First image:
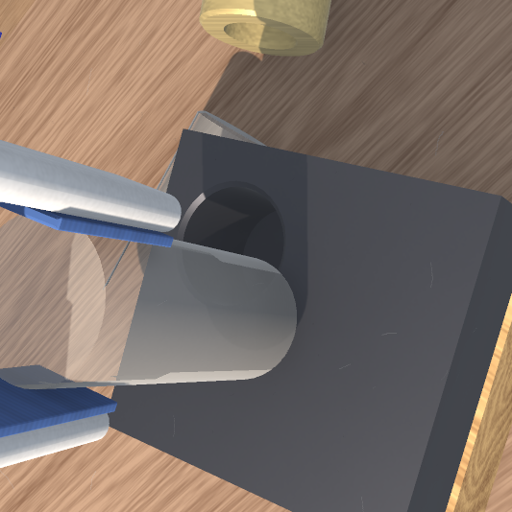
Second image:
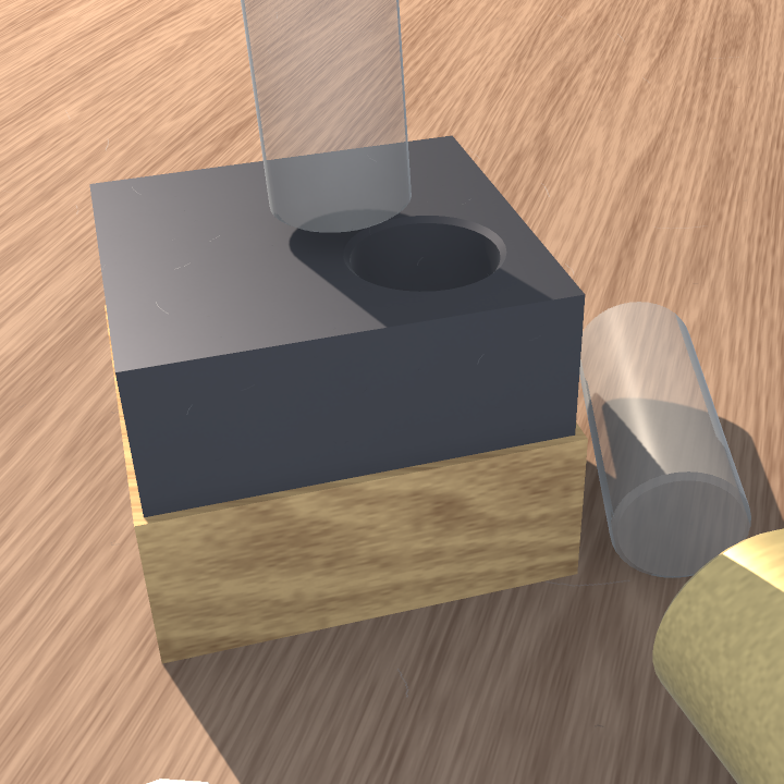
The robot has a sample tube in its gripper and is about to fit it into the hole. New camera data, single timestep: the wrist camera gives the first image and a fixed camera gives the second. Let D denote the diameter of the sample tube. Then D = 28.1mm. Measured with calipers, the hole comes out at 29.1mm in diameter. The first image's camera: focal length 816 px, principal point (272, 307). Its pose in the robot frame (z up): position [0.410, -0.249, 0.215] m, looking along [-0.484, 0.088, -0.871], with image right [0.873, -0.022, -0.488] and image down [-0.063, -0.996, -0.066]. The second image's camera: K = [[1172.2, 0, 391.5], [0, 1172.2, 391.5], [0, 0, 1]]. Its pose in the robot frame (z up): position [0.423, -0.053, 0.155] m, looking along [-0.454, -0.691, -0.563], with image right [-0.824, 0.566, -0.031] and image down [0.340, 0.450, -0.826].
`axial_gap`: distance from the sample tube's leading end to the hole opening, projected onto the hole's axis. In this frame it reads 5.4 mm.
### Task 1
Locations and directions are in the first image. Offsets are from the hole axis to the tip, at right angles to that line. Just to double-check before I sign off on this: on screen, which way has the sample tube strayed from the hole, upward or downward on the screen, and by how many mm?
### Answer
Downward, 16.2 mm

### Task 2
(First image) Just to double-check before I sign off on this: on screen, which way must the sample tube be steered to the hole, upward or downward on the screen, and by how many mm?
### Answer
Upward, 16.2 mm

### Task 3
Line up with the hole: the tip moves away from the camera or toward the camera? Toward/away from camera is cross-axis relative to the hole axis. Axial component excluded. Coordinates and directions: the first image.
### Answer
away

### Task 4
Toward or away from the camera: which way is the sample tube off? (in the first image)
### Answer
Toward the camera

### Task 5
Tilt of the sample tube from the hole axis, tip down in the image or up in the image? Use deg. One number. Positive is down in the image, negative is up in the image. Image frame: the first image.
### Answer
0

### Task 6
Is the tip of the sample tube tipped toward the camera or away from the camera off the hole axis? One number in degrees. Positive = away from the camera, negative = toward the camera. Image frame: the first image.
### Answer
2
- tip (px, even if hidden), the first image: (243, 318)
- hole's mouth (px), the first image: (228, 245)
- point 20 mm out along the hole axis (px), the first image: (179, 233)
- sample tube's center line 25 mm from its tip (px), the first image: (183, 312)
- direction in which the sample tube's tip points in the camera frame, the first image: [0.46, 0.05, 0.89]
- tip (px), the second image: (341, 203)
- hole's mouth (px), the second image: (424, 251)
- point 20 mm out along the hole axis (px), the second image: (423, 153)
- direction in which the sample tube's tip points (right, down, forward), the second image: [0.07, 0.82, 0.57]
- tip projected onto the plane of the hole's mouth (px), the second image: (342, 227)
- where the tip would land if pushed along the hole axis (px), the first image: (255, 319)

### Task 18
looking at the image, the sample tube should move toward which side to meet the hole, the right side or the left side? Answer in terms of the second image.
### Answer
the right side

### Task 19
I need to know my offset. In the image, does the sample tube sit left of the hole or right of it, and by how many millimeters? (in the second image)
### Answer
Left of it, 15.9 mm

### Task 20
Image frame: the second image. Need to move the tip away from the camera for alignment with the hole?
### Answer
no

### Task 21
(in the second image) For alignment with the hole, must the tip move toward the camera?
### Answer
yes

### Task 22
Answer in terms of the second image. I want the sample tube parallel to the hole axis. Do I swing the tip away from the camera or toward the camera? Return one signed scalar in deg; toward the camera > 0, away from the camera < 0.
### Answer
0
